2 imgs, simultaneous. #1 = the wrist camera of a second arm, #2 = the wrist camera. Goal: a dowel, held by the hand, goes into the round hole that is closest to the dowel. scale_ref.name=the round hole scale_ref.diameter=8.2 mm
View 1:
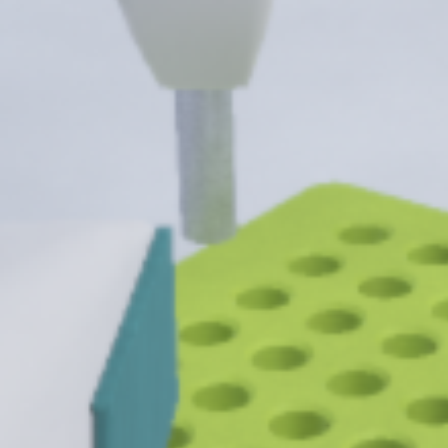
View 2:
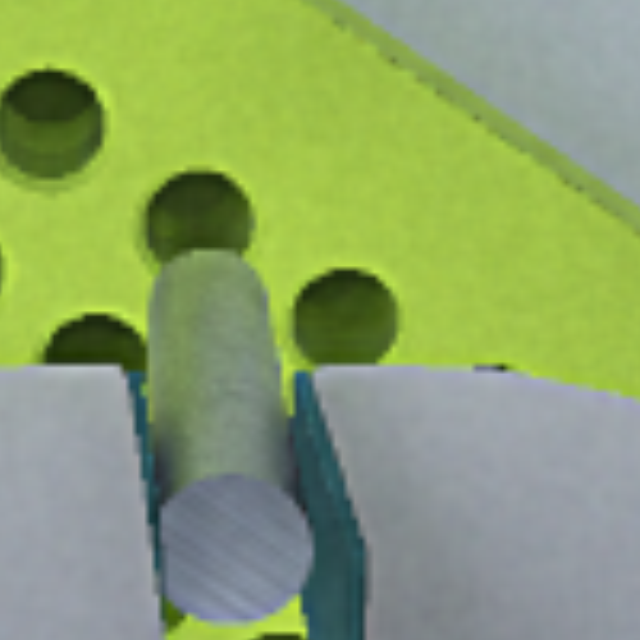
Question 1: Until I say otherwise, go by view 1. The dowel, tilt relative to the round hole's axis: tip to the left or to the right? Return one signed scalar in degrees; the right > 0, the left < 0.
0
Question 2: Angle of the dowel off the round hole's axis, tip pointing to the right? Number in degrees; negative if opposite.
0
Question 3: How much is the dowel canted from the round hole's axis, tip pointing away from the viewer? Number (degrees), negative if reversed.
2
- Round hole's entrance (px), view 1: [206, 329]
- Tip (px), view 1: [209, 231]
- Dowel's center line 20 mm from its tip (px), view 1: [203, 103]
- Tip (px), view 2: [208, 306]
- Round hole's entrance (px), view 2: [199, 227]
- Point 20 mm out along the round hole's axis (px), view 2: [218, 309]
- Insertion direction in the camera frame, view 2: [0.00, -0.28, 0.96]
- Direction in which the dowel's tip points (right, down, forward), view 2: [0.04, -0.28, 0.96]
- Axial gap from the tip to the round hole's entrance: 16.0 mm
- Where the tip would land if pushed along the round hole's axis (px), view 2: [194, 240]
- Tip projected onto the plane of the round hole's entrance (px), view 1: [213, 330]
